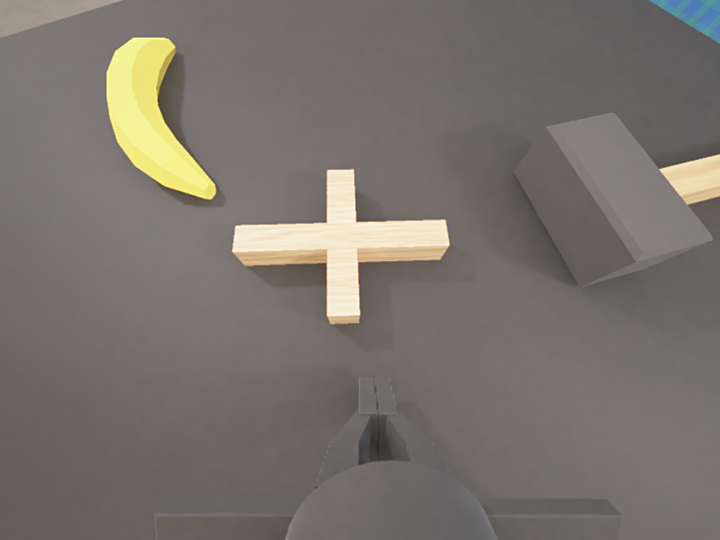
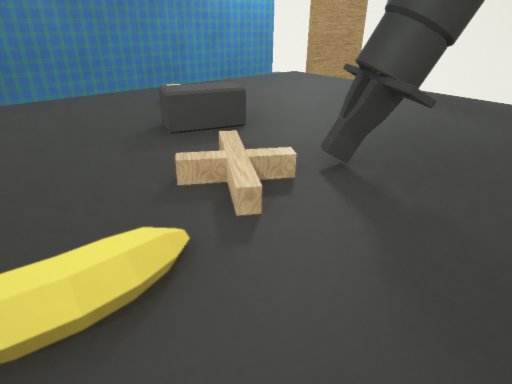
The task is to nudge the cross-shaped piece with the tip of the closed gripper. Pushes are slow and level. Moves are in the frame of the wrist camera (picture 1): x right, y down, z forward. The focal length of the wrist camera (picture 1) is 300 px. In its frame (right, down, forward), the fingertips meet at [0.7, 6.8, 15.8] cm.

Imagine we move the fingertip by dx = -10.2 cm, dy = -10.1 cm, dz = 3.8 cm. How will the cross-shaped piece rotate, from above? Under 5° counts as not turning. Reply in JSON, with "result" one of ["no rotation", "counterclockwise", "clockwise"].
{"result": "clockwise"}

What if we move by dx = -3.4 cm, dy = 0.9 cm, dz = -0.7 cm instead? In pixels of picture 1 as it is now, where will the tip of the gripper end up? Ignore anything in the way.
[307, 423]

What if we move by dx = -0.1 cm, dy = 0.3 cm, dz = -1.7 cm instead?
[373, 420]

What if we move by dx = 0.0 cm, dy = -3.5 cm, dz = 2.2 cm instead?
[372, 326]
